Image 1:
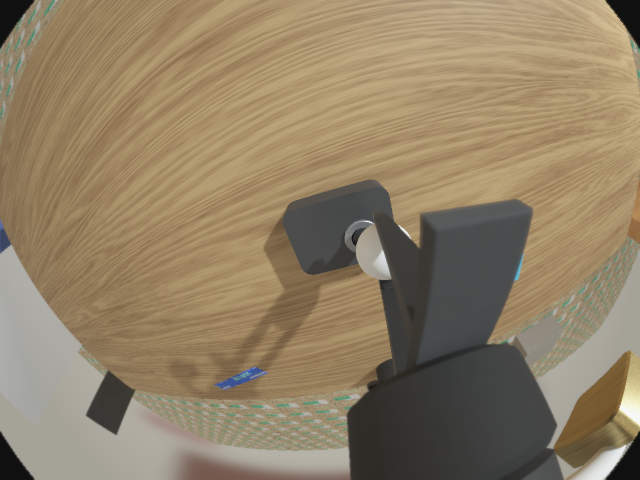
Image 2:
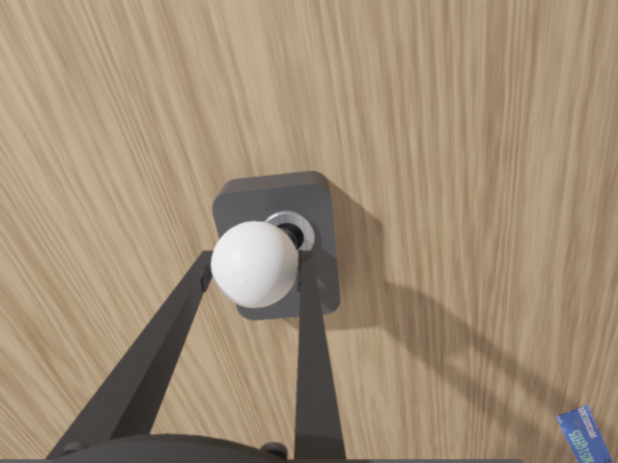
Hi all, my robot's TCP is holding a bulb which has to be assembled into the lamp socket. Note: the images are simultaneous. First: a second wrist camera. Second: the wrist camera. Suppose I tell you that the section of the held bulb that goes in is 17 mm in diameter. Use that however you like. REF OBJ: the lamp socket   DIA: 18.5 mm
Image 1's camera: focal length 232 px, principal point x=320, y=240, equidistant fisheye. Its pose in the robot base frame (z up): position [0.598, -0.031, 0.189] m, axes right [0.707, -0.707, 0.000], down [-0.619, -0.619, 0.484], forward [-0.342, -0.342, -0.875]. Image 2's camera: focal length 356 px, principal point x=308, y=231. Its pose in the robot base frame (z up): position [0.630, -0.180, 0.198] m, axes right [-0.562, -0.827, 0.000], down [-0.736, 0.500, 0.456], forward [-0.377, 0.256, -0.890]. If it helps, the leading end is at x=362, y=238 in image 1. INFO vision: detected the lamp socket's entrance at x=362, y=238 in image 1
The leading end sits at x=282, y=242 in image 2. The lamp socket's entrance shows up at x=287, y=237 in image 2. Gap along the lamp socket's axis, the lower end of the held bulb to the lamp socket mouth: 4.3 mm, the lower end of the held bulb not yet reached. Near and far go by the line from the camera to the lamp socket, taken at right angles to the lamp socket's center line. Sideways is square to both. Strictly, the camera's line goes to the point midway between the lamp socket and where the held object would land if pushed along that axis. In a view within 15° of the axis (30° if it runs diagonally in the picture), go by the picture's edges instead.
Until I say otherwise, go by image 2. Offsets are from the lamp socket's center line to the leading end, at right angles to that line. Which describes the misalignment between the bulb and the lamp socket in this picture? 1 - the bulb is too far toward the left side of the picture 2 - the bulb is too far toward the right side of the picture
1
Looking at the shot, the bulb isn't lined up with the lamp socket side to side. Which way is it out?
Left
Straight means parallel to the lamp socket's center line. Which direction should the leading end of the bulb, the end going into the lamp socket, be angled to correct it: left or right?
left
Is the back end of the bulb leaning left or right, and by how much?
Left, 15.3°
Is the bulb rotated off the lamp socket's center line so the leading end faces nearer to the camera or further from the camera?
further
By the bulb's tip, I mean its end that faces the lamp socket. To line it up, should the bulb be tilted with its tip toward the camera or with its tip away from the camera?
Tilt it 12.4° with its tip toward the camera.
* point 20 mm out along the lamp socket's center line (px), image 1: x=367, y=250
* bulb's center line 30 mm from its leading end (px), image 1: x=378, y=247
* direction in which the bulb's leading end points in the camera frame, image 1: [-0.19, -0.22, 0.96]
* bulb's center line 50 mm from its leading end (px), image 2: x=245, y=272
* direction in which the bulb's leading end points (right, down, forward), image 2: [0.23, -0.21, 0.95]
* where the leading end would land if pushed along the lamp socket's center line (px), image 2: x=283, y=238
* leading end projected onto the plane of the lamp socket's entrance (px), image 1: x=361, y=235
